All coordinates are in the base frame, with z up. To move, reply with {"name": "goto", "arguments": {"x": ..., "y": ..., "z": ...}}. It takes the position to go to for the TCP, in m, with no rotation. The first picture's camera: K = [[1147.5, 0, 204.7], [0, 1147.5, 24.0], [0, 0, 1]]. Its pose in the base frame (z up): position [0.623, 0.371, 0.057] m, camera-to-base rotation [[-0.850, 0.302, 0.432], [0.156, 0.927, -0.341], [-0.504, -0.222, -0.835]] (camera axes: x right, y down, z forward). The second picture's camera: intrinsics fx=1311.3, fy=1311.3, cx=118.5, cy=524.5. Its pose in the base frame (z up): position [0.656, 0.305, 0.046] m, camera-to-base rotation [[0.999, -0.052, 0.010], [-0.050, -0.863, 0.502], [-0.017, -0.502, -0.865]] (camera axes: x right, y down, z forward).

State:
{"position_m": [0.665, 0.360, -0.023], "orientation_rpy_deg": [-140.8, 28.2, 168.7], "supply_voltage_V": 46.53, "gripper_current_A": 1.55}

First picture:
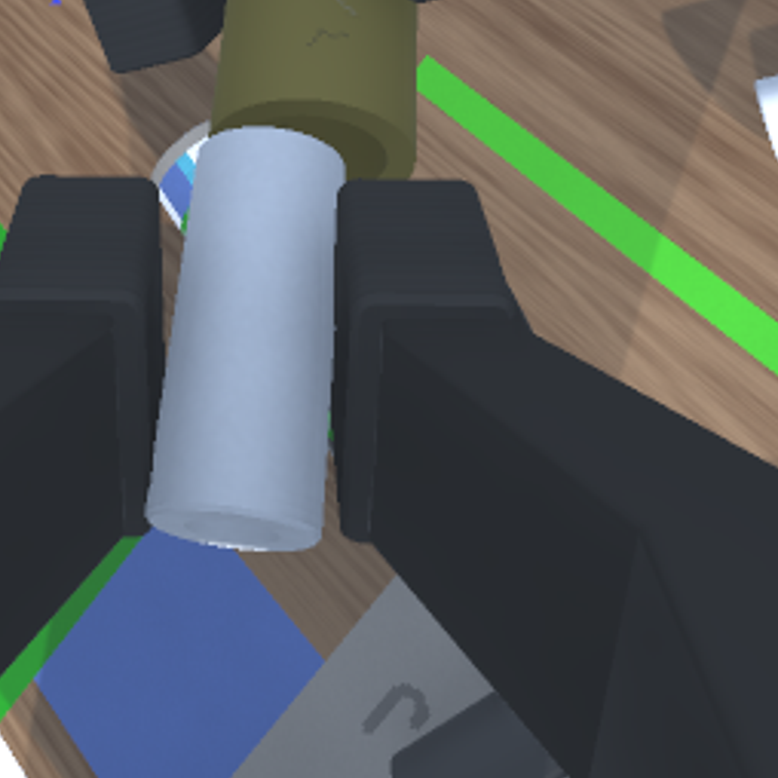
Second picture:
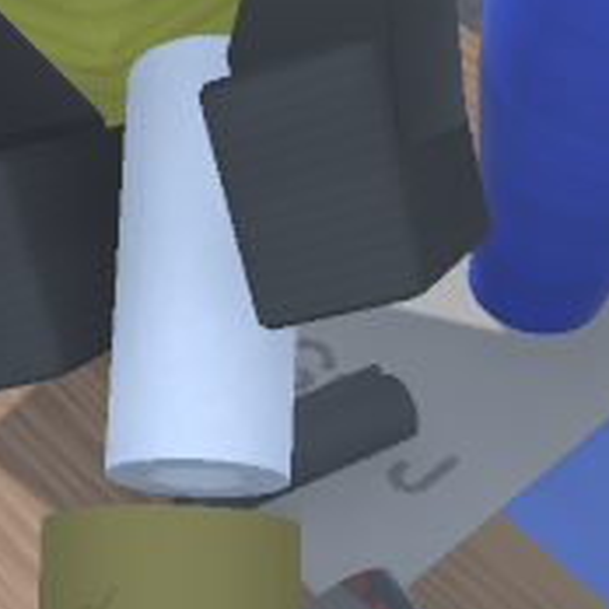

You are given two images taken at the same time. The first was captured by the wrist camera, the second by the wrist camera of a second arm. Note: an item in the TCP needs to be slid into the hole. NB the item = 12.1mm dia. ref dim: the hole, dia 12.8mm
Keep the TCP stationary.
{"name": "goto", "arguments": {"x": 0.665, "y": 0.360, "z": -0.023}}
